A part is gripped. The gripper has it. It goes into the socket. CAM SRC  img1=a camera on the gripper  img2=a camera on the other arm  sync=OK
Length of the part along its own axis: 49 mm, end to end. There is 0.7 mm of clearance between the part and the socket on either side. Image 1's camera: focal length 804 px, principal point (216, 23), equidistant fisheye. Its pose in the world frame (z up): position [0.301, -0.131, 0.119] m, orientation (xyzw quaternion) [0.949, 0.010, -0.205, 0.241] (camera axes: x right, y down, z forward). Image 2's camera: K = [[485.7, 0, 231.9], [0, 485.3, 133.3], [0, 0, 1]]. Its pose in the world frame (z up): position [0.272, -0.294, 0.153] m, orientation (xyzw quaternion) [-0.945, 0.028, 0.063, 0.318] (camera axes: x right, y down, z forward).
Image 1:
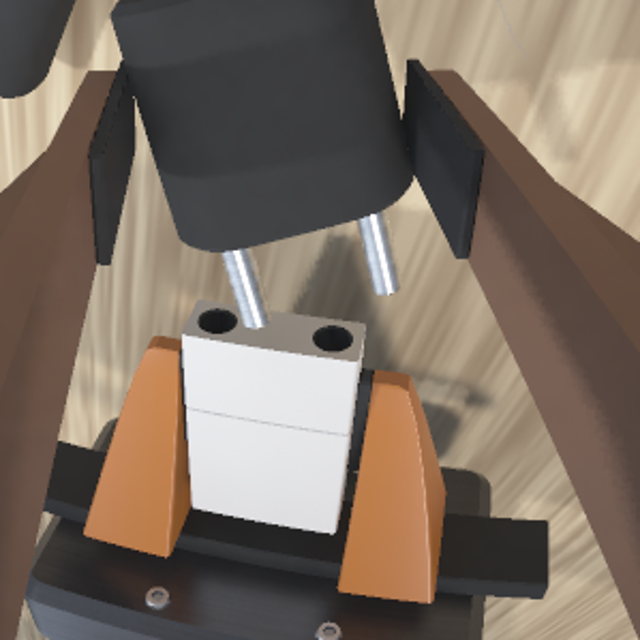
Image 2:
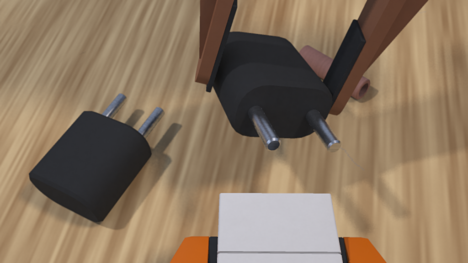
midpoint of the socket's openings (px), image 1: (274, 330)
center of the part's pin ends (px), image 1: (323, 306)
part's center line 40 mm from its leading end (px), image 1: (251, 38)
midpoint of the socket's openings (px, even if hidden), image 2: (274, 204)
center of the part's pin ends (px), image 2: (305, 146)
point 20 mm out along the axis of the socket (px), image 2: (270, 150)
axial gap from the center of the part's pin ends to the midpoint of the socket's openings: 13.4 mm
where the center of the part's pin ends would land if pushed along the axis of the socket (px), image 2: (310, 184)
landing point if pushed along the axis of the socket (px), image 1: (318, 372)
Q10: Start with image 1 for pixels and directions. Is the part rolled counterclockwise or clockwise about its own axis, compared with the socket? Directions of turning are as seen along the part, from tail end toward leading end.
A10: counterclockwise
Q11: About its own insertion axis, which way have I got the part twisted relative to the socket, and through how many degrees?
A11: Counterclockwise, through 16 degrees.
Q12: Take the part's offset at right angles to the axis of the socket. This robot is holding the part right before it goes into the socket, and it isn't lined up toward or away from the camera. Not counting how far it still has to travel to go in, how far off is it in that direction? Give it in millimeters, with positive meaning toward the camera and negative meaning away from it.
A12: +9.6 mm
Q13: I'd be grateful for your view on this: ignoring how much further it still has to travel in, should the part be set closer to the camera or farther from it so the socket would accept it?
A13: farther
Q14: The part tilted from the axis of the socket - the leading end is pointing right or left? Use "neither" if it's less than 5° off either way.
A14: right
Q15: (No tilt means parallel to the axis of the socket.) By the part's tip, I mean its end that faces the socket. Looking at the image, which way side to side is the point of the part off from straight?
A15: Right
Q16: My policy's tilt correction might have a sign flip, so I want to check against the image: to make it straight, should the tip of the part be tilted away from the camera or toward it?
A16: The tip should be tilted away from the camera.
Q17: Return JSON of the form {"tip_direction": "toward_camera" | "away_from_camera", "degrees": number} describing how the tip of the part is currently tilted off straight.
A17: {"tip_direction": "toward_camera", "degrees": 8}
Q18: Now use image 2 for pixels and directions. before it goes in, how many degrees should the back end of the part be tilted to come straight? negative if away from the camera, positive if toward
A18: +3°
